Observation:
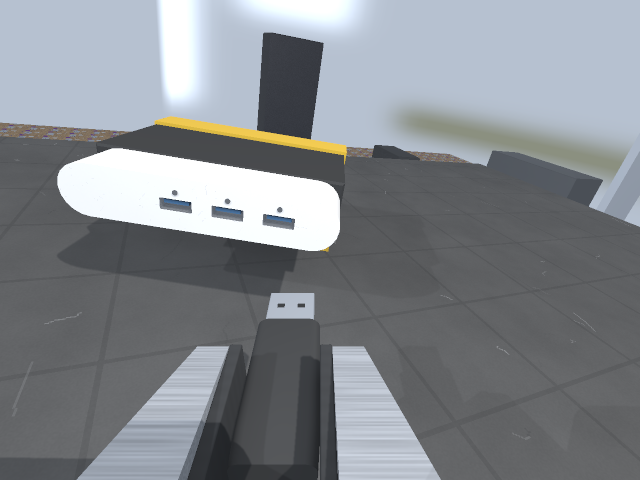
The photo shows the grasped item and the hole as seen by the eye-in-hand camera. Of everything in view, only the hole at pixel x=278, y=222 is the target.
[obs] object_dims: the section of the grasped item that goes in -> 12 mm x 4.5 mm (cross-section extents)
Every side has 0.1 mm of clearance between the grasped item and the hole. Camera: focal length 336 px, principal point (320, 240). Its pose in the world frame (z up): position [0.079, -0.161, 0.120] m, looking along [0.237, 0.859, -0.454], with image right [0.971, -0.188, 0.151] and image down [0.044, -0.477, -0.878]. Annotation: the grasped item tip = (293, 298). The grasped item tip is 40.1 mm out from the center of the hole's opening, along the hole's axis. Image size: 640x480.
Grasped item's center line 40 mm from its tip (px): (276, 440)
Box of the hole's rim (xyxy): [262, 213, 295, 230]
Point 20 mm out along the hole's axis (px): (268, 246)
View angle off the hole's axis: 26 deg
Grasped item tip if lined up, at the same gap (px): (255, 281)
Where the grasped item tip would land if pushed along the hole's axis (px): (305, 235)
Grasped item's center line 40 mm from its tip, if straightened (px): (265, 437)
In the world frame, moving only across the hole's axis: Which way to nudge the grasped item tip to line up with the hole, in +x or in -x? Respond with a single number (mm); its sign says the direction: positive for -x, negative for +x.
11
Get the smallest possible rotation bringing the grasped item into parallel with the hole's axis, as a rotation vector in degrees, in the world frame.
[0, 0, -3]
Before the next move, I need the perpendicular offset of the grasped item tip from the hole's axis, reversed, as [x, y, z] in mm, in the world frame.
[-10.6, 2.6, 4.0]
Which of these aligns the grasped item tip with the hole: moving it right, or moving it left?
Left
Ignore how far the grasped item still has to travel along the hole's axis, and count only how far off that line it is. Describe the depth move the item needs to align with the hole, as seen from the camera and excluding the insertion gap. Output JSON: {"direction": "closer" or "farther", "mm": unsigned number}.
{"direction": "closer", "mm": 2}
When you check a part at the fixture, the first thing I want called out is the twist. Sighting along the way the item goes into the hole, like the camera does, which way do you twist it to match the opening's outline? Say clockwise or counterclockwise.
clockwise
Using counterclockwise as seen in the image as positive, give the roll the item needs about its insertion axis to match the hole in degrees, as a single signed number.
-9
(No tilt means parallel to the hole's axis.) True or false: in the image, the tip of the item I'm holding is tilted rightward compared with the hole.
False
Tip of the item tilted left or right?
Left
